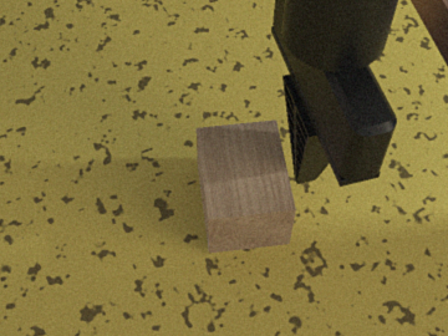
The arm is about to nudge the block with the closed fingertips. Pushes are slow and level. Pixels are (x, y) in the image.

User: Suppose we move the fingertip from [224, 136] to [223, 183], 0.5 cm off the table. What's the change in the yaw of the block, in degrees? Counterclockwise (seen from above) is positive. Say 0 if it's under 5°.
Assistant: 12
